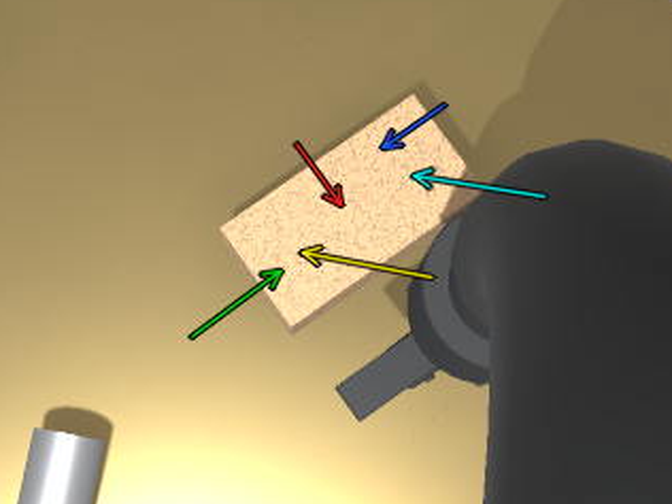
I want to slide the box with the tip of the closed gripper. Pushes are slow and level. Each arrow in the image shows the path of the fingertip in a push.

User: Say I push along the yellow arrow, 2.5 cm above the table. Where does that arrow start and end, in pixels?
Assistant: From [432, 277] to [302, 252]

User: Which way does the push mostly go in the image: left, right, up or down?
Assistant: left

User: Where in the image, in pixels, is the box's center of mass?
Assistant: [351, 217]

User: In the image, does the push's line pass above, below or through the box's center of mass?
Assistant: Below it

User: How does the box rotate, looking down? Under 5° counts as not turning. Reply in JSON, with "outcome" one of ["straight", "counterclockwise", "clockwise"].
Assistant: {"outcome": "clockwise"}
